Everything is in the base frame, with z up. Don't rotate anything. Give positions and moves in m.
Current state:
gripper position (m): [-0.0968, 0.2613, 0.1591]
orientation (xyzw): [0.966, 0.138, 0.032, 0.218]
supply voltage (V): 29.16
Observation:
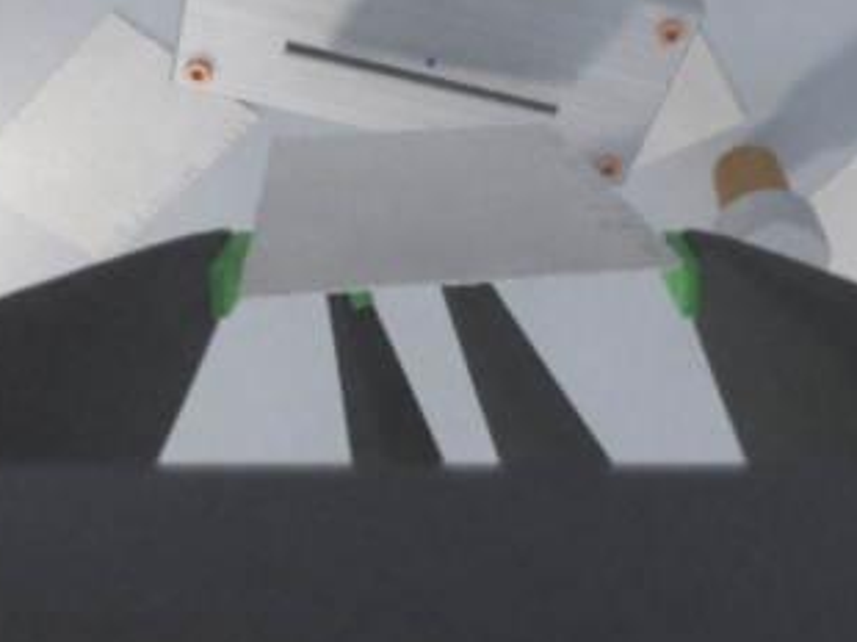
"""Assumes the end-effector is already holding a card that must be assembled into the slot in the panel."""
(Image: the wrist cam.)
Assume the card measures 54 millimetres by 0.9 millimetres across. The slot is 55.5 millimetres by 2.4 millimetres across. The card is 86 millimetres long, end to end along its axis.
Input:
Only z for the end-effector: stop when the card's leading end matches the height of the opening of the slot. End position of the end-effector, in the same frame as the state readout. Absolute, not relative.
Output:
[-0.0968, 0.2613, 0.1502]
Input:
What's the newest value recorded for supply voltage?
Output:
29.16 V
